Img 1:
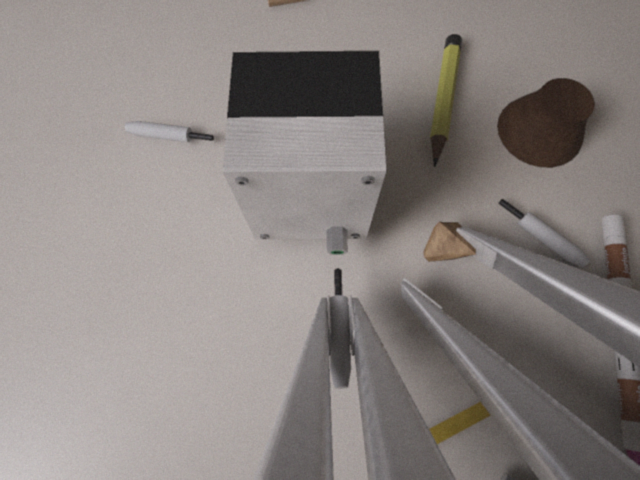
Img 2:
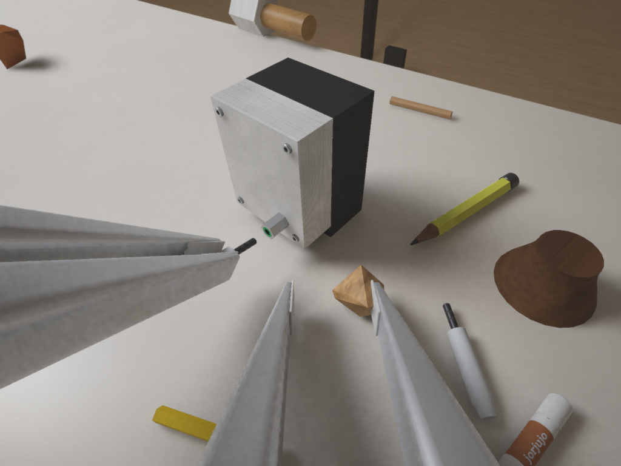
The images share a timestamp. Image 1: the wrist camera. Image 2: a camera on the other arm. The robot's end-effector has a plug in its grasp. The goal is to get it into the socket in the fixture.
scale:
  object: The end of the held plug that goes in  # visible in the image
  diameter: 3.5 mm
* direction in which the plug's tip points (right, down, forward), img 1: [0.00, -0.87, 0.49]
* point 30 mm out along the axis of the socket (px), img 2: [220, 268]
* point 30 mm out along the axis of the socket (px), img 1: [338, 318]
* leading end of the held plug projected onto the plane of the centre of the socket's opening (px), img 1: [337, 251]
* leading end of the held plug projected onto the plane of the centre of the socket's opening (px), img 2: [267, 230]
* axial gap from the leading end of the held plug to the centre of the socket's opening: 8 mm
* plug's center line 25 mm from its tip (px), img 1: [339, 323]
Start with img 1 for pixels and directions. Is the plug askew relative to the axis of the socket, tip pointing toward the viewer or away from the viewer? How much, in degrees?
away, 10 degrees
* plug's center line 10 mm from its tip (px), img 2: [239, 250]
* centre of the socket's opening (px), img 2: [267, 232]
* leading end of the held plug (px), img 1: [337, 269]
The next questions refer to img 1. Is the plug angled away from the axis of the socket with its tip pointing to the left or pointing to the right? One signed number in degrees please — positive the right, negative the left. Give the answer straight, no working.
-1
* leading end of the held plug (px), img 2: [255, 240]
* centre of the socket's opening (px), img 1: [337, 252]
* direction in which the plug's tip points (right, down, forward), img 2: [0.66, -0.45, 0.60]
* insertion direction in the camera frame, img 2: [0.67, -0.57, 0.47]
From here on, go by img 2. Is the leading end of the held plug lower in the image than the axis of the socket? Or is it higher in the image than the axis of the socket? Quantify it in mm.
0 mm
